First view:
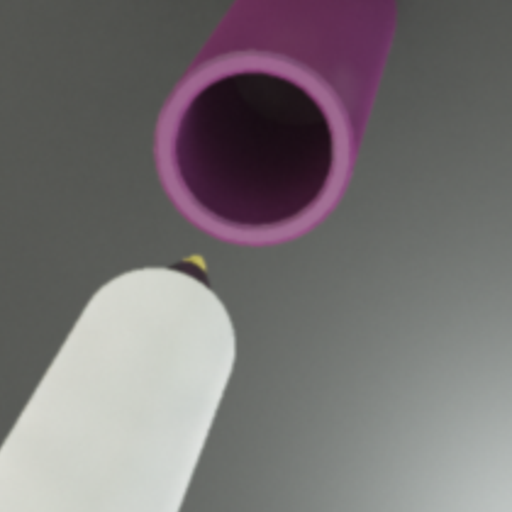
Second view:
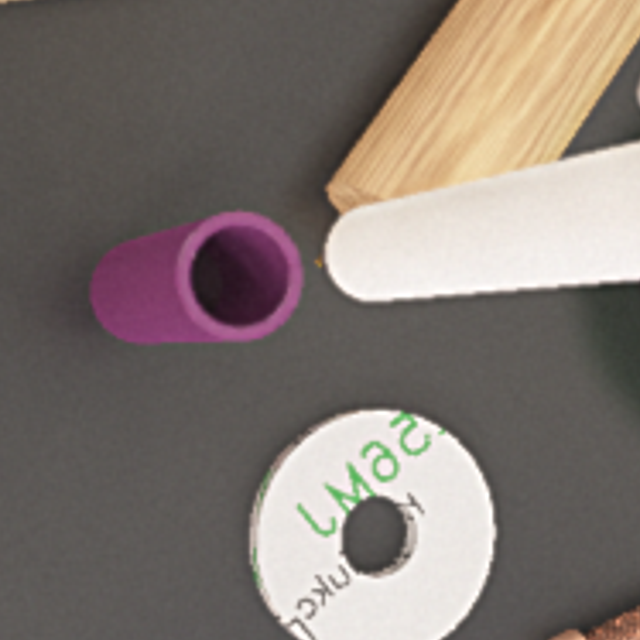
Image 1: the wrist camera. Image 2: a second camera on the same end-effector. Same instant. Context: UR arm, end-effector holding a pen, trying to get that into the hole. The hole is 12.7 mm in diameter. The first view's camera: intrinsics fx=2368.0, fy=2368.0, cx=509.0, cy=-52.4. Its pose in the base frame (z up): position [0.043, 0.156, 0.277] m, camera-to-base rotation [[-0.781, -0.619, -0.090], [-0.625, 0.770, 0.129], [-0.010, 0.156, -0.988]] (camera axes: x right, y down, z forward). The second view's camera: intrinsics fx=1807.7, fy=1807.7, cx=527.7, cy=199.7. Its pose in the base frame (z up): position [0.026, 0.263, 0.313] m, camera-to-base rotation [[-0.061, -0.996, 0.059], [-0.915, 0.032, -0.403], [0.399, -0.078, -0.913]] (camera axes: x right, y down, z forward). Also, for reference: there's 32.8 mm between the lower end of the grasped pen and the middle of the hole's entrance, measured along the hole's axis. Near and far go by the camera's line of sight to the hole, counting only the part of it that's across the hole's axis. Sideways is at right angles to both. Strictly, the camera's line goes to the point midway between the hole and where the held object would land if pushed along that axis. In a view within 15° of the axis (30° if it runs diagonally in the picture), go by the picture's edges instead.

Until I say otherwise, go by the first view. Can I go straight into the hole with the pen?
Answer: Yes. It's lined up and straight, so guide it straight in.
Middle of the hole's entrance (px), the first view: [253, 150]
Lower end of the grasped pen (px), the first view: [196, 262]
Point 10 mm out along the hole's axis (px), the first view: [238, 181]
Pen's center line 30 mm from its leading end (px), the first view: [118, 422]
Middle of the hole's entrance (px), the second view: [241, 275]
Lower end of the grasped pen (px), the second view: [321, 261]
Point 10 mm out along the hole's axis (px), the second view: [262, 272]
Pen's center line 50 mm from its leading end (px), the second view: [499, 233]
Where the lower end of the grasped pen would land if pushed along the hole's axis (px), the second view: [243, 273]
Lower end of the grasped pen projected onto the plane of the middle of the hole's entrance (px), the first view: [253, 145]
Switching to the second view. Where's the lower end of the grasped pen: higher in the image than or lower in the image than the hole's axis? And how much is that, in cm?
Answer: Higher, 0.03 cm
